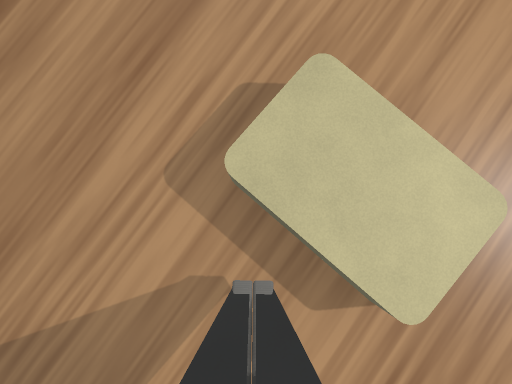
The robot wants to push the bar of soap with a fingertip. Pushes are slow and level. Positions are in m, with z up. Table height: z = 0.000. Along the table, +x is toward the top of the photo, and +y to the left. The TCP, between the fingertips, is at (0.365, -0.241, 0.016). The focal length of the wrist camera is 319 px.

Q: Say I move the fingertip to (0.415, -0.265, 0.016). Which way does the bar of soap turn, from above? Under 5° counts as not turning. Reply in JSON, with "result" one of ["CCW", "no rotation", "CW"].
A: {"result": "CW"}
